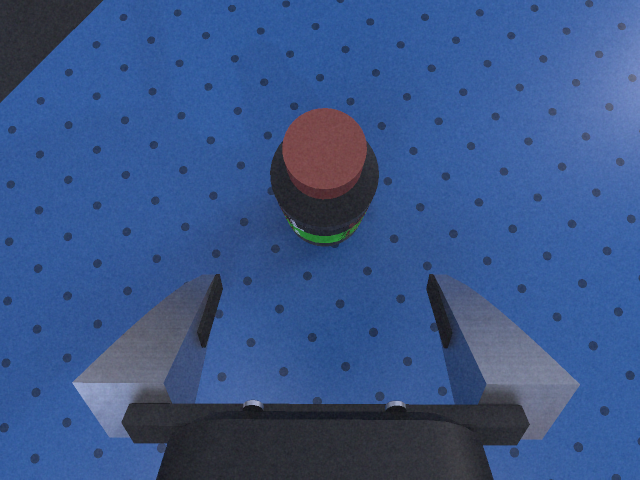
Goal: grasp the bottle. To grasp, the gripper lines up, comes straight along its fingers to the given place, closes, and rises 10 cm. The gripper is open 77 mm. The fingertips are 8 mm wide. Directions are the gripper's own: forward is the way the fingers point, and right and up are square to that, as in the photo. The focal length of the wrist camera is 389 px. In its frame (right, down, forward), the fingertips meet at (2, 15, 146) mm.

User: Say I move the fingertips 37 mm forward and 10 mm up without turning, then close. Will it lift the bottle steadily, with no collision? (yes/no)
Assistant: yes

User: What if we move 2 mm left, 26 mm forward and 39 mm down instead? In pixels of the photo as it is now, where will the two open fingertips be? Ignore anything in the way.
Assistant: (241, 302) and (399, 302)

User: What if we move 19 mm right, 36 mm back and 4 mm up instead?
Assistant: (256, 355) and (519, 356)

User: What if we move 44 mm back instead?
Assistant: (188, 388) and (460, 389)

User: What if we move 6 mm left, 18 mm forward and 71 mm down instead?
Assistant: (239, 357) and (387, 357)
